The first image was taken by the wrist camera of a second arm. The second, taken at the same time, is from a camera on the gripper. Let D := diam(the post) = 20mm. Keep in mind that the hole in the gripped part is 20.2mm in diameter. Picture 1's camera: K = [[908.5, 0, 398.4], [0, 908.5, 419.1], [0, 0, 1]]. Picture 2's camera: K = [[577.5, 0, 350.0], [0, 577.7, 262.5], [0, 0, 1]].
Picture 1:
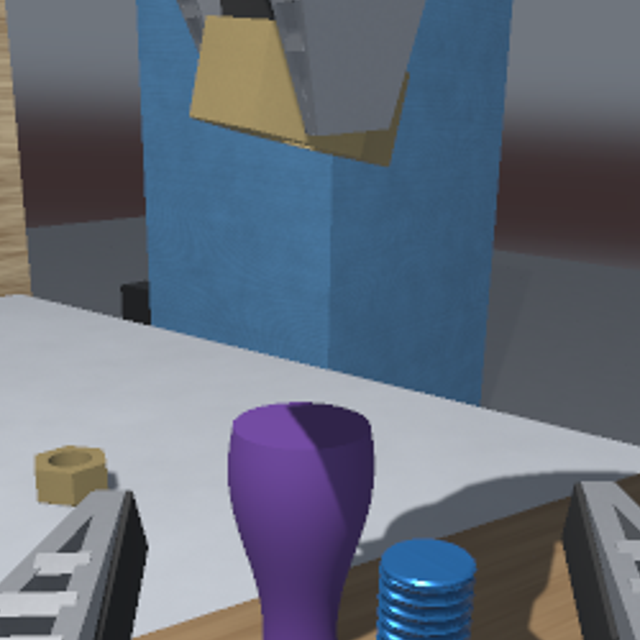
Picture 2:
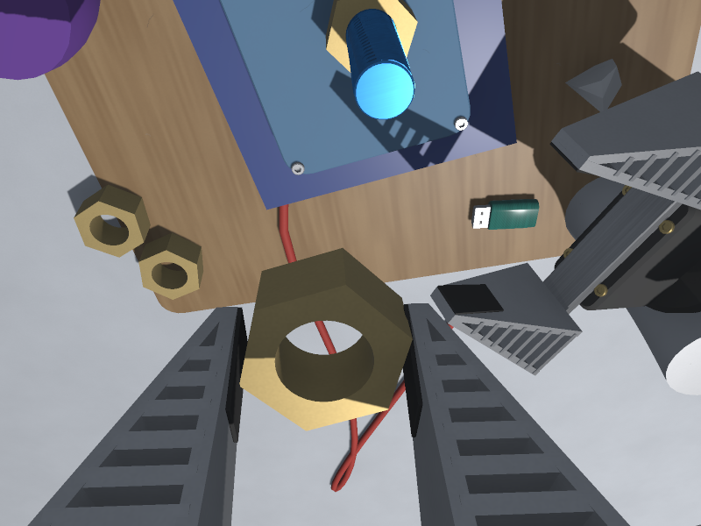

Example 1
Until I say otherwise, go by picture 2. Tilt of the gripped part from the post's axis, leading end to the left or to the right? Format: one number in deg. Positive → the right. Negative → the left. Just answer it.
-1
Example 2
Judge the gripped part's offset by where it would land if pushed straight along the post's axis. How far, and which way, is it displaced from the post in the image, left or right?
22.7 mm left
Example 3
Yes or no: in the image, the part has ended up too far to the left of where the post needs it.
Yes
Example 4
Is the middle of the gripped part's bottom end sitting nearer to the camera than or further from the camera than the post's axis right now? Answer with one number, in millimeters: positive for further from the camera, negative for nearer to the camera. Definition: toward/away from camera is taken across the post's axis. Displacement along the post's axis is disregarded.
19.3
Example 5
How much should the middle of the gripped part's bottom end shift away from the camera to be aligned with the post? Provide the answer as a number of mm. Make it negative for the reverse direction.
-19.3
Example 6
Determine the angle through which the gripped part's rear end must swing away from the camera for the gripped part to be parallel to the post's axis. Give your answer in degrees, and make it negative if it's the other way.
12
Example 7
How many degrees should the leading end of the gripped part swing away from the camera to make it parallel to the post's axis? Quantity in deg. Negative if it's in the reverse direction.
-12
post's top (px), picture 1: [428, 559]
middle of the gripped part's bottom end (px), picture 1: [292, 143]
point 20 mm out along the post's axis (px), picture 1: [434, 468]
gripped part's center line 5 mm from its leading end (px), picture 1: [298, 115]
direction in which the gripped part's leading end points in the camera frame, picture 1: [-0.23, 0.94, 0.23]
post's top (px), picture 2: [384, 92]
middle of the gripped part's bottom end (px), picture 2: [324, 318]
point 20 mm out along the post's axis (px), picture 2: [391, 119]
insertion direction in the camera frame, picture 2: [-0.05, -0.62, 0.78]
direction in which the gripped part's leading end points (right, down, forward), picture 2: [-0.05, -0.45, 0.89]
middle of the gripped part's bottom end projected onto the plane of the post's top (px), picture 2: [321, 155]
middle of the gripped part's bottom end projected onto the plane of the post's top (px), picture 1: [289, 536]
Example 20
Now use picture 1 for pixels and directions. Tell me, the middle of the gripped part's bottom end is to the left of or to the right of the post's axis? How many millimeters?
left, 28.6 mm
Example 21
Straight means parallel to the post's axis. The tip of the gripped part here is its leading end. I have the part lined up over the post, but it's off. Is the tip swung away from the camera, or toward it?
Toward the camera.
